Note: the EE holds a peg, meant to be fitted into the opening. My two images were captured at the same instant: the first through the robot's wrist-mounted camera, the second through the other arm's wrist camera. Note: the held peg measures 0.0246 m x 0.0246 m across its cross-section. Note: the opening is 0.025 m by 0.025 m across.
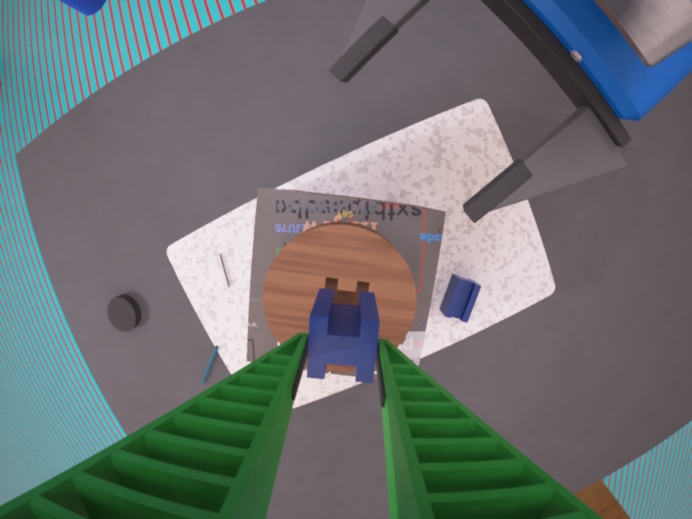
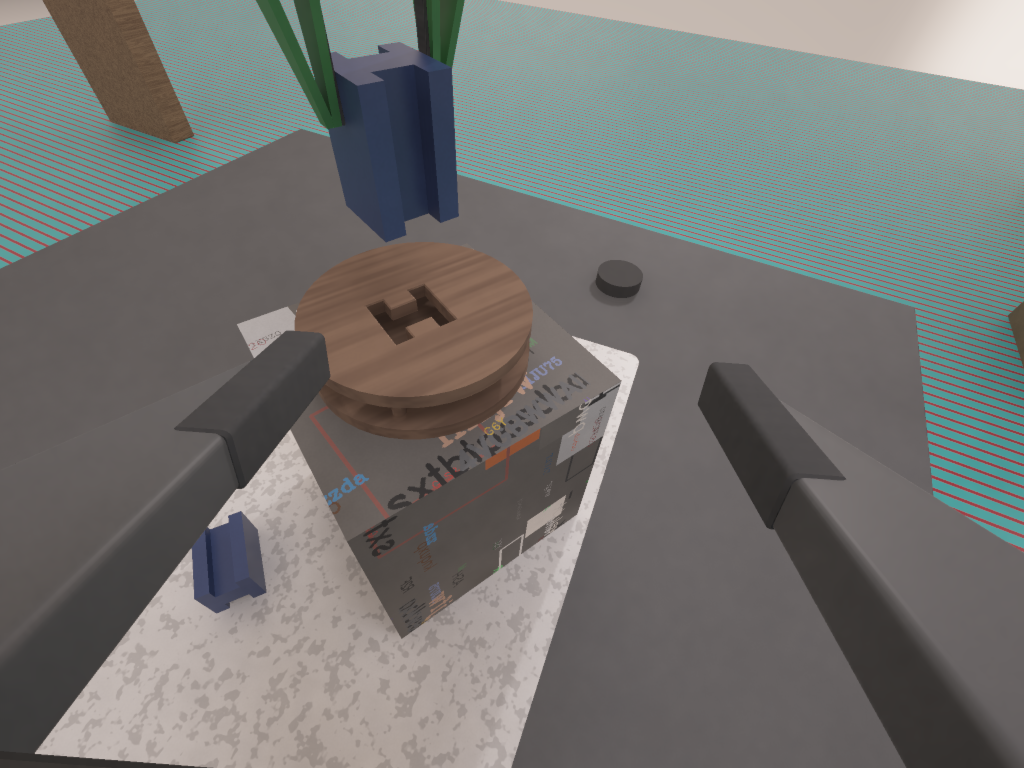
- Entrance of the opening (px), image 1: (345,301)
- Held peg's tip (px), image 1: (344,316)
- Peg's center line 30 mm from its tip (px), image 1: (342,341)
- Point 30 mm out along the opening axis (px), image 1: (343,318)
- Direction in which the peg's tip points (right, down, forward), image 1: [0.03, -0.18, 0.98]
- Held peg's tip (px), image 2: (402,210)
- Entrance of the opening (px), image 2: (410,312)
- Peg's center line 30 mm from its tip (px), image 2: (386,101)
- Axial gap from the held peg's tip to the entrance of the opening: 44.5 mm
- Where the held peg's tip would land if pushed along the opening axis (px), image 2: (418,321)
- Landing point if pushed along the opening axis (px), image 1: (346,290)
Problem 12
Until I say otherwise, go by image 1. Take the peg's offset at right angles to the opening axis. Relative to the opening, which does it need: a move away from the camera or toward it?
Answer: away
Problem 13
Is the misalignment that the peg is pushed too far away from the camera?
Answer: No
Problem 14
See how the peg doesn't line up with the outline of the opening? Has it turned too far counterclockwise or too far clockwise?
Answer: counterclockwise
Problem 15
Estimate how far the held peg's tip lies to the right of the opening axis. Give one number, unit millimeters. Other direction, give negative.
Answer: 0.4
